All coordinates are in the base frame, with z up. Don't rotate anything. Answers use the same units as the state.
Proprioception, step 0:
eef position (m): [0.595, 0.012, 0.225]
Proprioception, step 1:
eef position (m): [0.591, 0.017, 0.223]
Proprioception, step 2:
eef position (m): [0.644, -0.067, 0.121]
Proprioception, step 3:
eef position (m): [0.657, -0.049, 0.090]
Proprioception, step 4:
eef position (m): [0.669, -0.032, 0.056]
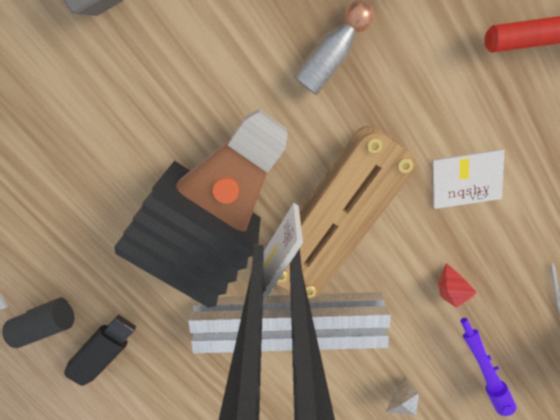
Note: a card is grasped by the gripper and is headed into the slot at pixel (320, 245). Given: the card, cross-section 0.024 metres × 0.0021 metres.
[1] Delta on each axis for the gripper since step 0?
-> [0.074, -0.044, -0.169]
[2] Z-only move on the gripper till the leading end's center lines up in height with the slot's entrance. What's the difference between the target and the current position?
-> [0.000, 0.000, -0.023]
